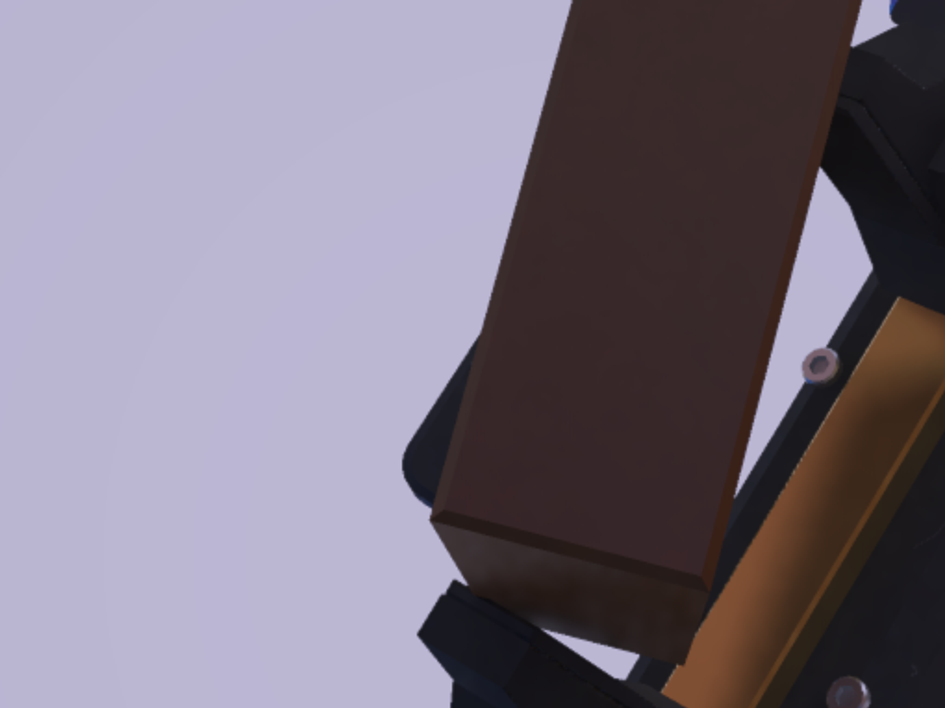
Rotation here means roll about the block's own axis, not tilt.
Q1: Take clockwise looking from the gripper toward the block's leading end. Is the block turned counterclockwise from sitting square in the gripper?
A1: No

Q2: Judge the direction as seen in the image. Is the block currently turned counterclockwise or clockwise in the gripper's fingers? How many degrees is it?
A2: Counterclockwise, 16°

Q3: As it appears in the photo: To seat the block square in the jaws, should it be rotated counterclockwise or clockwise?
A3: Clockwise
